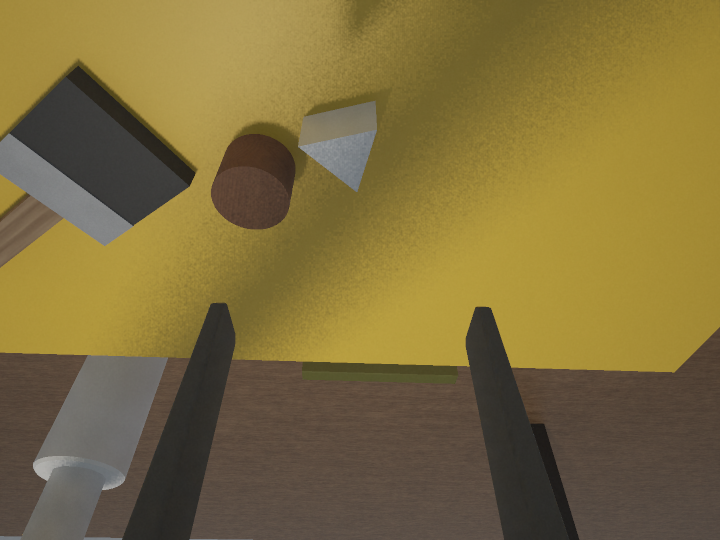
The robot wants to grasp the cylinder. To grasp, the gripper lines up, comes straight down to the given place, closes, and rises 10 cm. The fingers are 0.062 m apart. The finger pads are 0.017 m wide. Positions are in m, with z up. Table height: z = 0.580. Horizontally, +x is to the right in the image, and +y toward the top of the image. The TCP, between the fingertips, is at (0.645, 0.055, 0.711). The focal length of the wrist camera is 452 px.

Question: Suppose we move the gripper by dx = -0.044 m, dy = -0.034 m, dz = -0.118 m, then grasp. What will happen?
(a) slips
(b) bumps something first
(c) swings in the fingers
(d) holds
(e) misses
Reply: d
